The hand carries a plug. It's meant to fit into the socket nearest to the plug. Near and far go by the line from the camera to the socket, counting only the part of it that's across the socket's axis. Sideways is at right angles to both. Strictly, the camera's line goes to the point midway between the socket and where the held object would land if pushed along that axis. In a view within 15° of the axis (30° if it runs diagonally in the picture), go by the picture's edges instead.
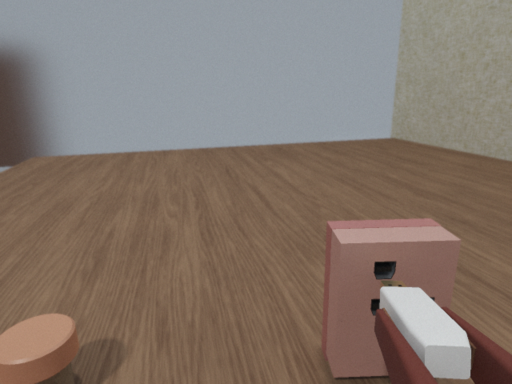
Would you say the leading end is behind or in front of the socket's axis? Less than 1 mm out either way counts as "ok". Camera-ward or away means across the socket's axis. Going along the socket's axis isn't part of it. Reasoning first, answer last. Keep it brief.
Leading end at (390, 289), socket at (384, 270)
Gap along the axis ≈ 8.0 mm
Pushed straight in, it lands at (382, 278)
Its miss has a component of 5.9 px away from the viewer
Scale that way ≈ 2.13 px/mm
Offset = 5.9 / 2.13 = 2.8 mm
Answer: behind
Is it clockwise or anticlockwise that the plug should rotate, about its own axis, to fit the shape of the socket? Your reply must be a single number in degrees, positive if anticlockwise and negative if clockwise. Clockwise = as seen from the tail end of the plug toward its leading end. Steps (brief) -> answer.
Across its leading end, its midline runs from (379, 289) to (401, 289)
Matched to the socket, that would run from (379, 289) to (401, 289)
So it's rolled about 0°
Answer: 0
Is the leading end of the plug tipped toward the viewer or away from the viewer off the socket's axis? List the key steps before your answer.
If it were straight, the plug would be seen about 39° from end-on
It's seen about 24° from end-on
Its tail end leans 39 - 24 = 15° toward the viewer, so its leading end points away from the viewer
Answer: away
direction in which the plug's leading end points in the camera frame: [0.11, -0.07, 0.99]
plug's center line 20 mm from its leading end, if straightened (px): (415, 322)
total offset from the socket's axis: 3.8 mm
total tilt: 14 deg
